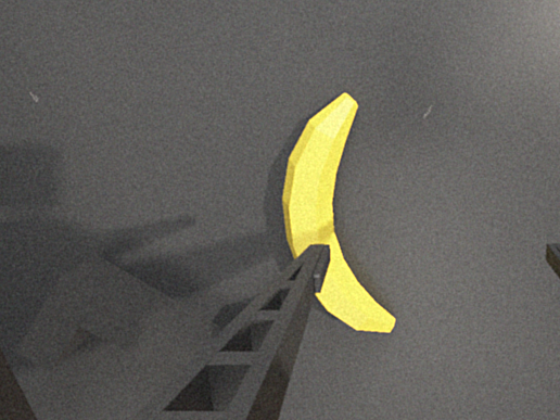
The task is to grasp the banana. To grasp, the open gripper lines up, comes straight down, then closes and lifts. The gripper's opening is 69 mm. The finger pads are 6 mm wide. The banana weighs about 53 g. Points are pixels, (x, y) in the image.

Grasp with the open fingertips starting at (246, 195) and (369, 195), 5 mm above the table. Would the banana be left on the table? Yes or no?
No
